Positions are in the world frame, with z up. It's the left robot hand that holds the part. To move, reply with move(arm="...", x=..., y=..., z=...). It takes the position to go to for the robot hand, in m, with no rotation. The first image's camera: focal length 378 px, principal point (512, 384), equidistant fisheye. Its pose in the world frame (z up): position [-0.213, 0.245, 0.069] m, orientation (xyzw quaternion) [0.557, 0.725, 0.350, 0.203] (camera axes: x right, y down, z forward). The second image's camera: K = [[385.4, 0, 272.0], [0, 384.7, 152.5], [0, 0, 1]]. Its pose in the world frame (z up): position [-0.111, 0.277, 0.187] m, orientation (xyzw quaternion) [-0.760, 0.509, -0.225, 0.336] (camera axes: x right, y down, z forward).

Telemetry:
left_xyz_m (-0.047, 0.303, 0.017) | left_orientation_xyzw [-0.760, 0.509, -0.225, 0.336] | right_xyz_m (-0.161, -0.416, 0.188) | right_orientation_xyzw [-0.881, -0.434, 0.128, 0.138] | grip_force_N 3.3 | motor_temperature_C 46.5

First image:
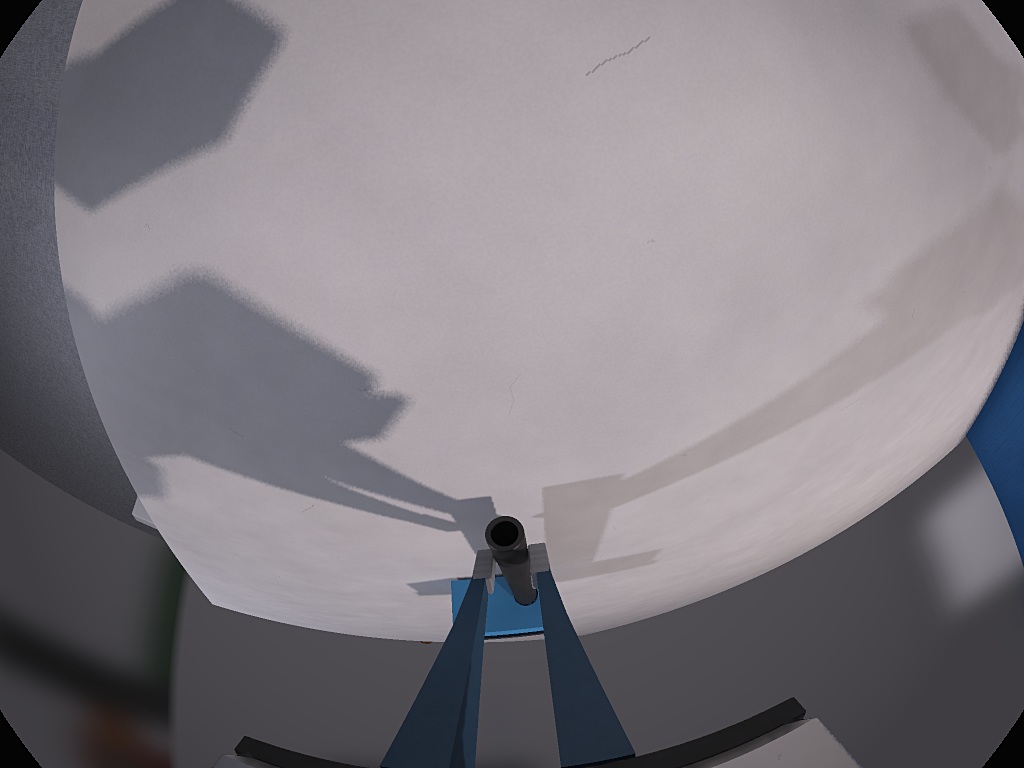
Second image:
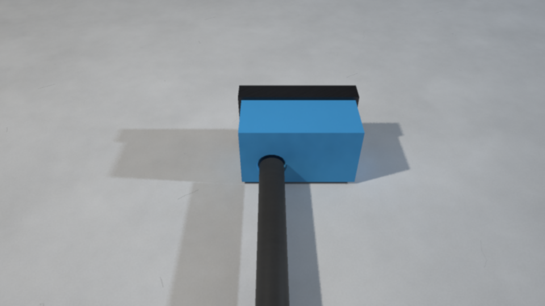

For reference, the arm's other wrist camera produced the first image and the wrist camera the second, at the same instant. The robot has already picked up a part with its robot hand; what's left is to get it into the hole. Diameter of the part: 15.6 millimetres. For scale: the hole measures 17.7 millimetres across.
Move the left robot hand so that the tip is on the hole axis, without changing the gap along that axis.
move(arm="left", x=-0.047, y=0.303, z=0.016)
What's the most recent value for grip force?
3.3 N
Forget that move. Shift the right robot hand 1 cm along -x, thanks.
move(arm="right", x=-0.171, y=-0.416, z=0.188)
